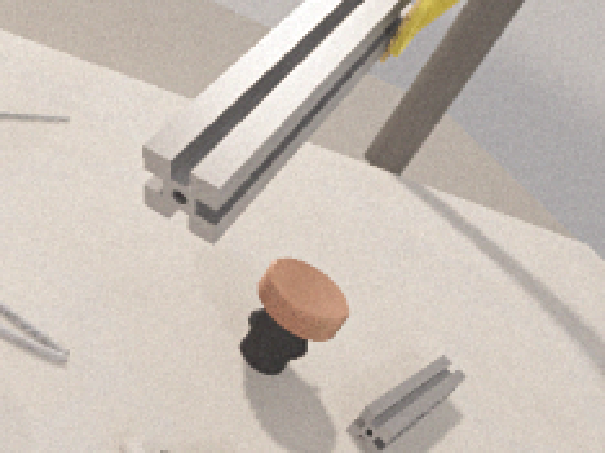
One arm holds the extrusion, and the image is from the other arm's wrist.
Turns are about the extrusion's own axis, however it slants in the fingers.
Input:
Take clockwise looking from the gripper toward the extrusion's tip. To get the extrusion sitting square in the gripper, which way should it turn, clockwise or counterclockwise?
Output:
counterclockwise

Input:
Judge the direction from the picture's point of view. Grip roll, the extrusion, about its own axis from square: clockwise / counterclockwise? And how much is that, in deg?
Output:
10.6° counterclockwise

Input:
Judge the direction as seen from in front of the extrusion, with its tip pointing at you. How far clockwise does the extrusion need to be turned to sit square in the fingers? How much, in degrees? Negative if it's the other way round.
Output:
+10.6
